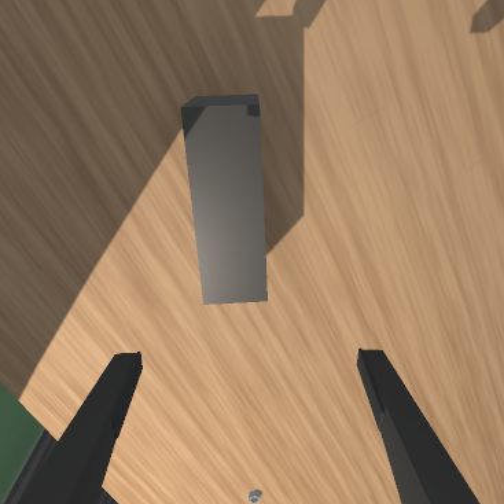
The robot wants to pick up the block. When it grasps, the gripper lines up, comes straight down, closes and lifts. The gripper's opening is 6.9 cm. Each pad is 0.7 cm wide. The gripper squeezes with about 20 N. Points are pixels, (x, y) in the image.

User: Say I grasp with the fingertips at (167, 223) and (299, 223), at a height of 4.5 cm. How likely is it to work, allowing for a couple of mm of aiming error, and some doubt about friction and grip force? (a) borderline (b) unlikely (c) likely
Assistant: c
